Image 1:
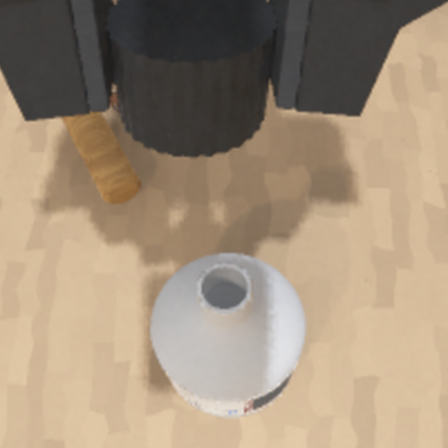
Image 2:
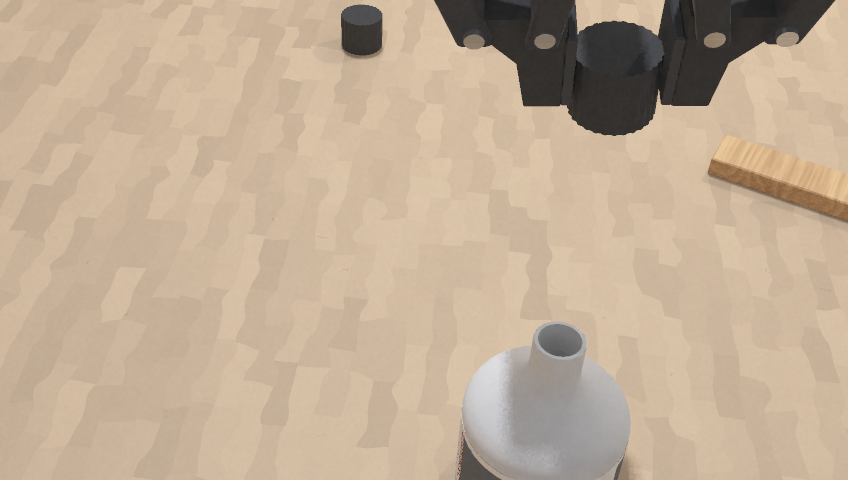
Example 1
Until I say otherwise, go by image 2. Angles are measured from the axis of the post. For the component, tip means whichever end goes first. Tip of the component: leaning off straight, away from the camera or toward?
Away
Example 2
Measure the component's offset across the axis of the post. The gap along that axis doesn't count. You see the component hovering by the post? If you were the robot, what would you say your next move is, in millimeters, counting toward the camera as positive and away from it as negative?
+2.9 mm
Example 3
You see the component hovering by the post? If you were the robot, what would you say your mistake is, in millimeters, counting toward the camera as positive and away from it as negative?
-2.9 mm
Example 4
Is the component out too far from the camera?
Yes
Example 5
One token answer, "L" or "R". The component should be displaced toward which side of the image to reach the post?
L
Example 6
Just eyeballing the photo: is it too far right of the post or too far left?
It's too far right.
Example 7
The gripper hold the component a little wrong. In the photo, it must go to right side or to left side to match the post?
Left side
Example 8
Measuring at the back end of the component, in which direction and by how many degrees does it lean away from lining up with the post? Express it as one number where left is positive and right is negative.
+3°
